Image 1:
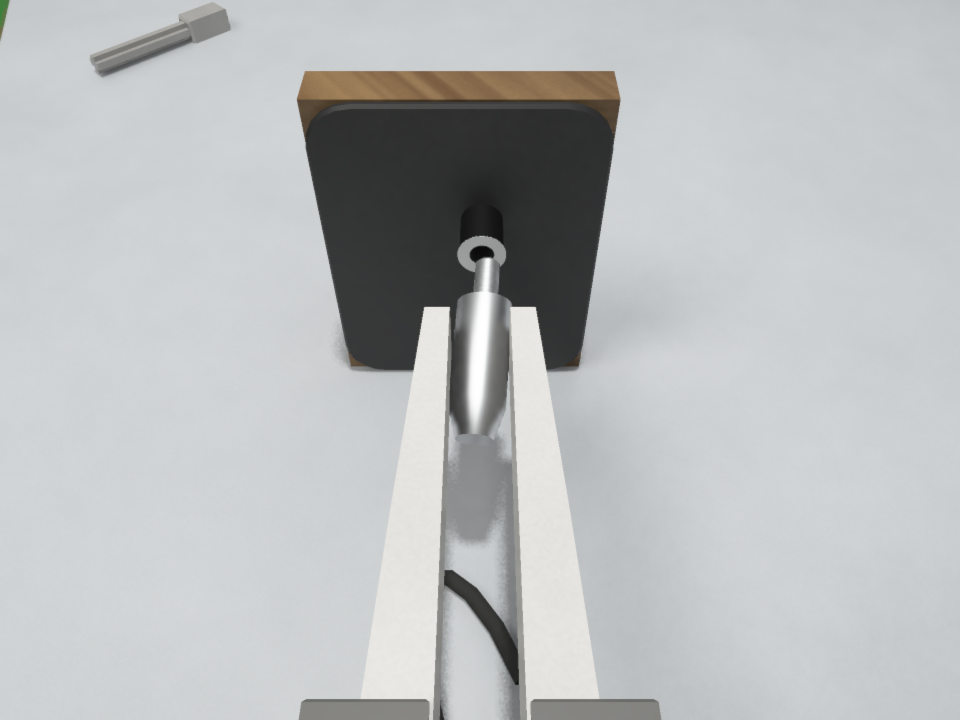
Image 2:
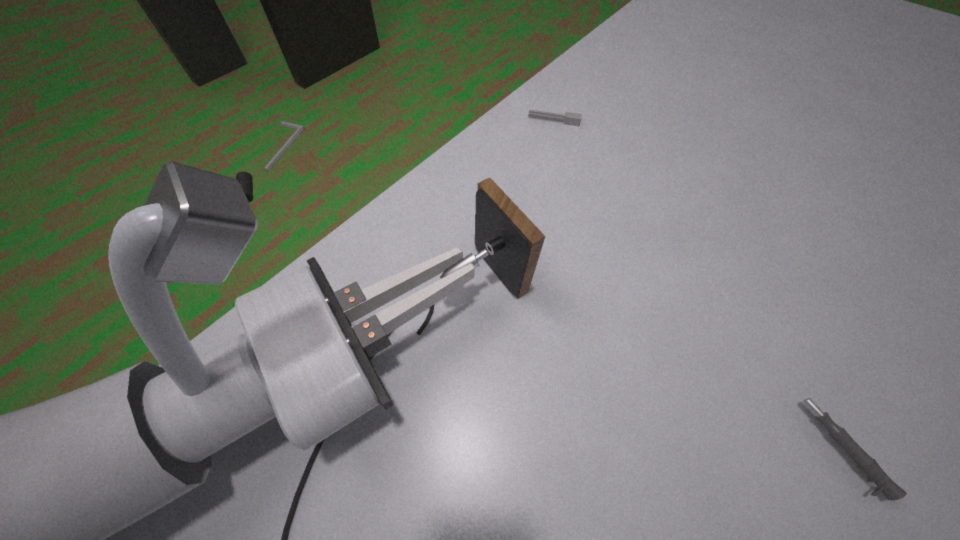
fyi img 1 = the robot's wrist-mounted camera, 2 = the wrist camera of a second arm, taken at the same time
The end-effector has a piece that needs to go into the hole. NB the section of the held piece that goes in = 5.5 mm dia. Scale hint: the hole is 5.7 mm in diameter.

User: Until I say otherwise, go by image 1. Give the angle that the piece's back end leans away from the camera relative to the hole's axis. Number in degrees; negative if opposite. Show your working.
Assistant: If it were straight, the piece would be seen about 42° from end-on
It's seen about 59° from end-on
Its back end leans 59 - 42 = 17° away from the camera, so its tip points towards the camera
So: 17
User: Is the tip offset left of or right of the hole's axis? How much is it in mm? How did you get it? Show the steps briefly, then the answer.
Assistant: Tip at (488, 261), hole at (481, 254)
Gap along the axis ≈ 2.9 mm
Pushed straight in, it lands at (487, 253)
Its miss has a component of 6.2 px right
Scale that way ≈ 4.4 px/mm
Offset = 6.2 / 4.4 = 1.4 mm
So: Right, 1.4 mm
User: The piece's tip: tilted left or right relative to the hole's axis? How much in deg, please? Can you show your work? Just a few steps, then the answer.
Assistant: Tip at (488, 261)
30 mm back along its center line: (478, 385)
If it were straight, that would be at (489, 364)
The difference has a component of 10.9 px left
At about 4.92 px/mm, that's 10.9 / 4.92 = 2.2 mm
Its back end leans asin(2.2 / 30) = 4° that way, so its tip points right
So: Right, 4 degrees
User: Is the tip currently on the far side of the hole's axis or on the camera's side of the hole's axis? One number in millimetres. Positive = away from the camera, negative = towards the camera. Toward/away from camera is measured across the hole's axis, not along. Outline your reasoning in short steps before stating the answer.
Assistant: Image 1: tip at (488, 261), hole at (481, 254)
Image 2: tip at (487, 251), hole at (489, 248)
Let g be the gap along the axis, d the offset away from image 1's camera, and s the offset to the right in image 1
s ≈ 1.4 mm
In image 1 it looks 1.5 mm out along the axis: 0.66 g + 0.75 d = 1.5
In image 2 it looks 2.3 mm out along the axis: 0.93 g + 0.31 d - 0.17 s = 2.3
Solving: g = 2.9 mm, d = -0.6 mm
So: -0.6
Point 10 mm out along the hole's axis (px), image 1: (481, 285)
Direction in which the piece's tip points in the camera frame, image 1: [0.07, -0.91, 0.40]
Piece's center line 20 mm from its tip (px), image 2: (466, 265)
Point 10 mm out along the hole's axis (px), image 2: (478, 254)
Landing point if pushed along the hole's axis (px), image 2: (490, 249)
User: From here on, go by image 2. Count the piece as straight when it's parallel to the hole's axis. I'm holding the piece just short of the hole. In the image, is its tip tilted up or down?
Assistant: Up
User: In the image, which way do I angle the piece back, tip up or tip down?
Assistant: Tip down
